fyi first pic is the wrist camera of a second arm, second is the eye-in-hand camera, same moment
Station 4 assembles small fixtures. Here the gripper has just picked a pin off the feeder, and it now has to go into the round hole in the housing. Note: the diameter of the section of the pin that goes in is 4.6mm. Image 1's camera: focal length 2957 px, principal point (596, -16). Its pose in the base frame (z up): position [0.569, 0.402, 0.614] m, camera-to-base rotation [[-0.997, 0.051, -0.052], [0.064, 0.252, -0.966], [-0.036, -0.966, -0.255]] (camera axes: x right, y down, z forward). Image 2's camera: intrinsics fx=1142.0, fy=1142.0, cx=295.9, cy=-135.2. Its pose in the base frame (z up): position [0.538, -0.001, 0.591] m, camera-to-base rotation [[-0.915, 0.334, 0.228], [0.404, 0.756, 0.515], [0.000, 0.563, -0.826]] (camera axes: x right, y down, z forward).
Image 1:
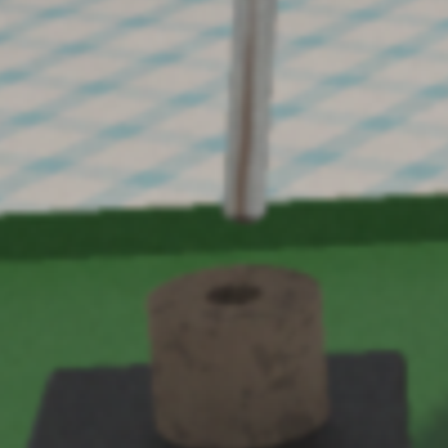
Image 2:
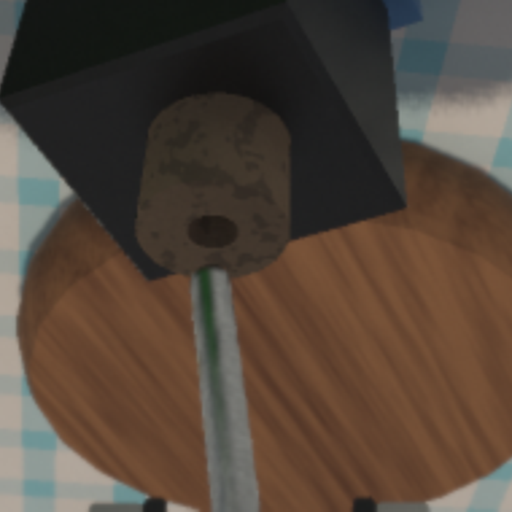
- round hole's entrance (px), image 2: (212, 231)
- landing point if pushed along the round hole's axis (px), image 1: (247, 285)
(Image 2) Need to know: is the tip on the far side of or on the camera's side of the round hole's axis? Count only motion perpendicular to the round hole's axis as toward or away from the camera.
camera's side
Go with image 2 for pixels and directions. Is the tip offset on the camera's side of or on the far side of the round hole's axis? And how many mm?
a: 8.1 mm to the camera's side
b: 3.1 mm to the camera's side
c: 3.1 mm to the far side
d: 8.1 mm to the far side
b
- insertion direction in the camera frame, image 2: [0.00, -0.56, 0.83]
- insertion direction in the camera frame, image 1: [0.04, 0.97, 0.25]
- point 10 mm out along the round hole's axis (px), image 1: (227, 207)
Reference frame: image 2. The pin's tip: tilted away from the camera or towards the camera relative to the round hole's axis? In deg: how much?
3° towards
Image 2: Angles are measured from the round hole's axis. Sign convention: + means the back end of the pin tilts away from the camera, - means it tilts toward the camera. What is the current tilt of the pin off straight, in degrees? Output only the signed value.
+3
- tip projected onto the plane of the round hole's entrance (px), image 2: (212, 215)
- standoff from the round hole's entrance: 7.3 mm
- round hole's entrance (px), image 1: (233, 294)
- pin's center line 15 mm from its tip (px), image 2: (222, 393)
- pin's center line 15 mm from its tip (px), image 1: (250, 94)
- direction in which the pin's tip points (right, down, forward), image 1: [-0.10, 0.93, 0.36]
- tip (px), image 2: (208, 267)
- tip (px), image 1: (242, 221)
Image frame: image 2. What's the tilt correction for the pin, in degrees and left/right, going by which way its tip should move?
10° right
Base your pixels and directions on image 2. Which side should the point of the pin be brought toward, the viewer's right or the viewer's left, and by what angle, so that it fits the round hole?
The viewer's right, 10°
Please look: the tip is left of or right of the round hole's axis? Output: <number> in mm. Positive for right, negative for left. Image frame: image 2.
-0.2
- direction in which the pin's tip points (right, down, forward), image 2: [-0.16, -0.60, 0.78]
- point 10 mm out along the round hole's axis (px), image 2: (207, 304)
